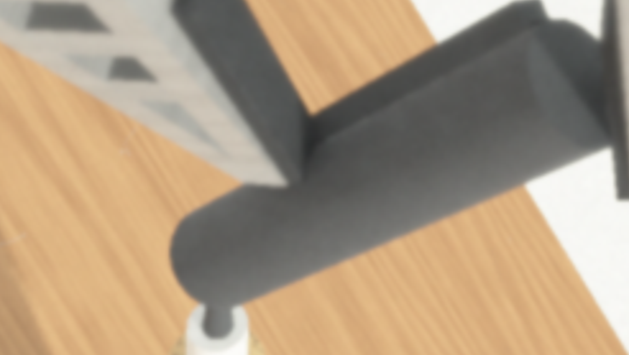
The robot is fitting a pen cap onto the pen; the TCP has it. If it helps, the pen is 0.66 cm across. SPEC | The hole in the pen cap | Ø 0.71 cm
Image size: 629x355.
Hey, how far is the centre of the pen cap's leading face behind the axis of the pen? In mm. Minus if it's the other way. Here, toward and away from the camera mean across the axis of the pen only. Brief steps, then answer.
Leading end at (218, 257), pen at (219, 293)
Gap along the axis ≈ 2.6 mm
Pushed straight on, it lands at (217, 267)
Its miss has a component of 26.2 px away from the viewer
Scale that way ≈ 9.66 px/mm
Offset = 26.2 / 9.66 = 2.7 mm
Answer: 2.7
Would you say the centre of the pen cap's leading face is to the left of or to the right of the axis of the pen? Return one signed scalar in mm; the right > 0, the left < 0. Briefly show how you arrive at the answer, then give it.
Leading end at (218, 257), pen at (219, 293)
Gap along the axis ≈ 2.6 mm
Pushed straight on, it lands at (217, 267)
Its miss has a component of 2.4 px to the left
Scale that way ≈ 10.83 px/mm
Offset = 2.4 / 10.83 = 0.2 mm
Answer: -0.2
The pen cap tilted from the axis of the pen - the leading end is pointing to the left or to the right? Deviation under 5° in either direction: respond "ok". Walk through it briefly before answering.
Leading end at (218, 257)
30 mm back along its center line: (416, 162)
If it were straight, that would be at (223, 112)
The difference has a component of 197.3 px to the right
At about 13.21 px/mm, that's 197.3 / 13.21 = 14.9 mm
Its back end leans asin(14.9 / 30) = 30° that way, so its leading end points to the left
Answer: left
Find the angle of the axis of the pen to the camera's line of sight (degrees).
19°
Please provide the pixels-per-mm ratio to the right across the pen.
10.9
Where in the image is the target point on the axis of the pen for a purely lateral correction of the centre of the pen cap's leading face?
(219, 284)
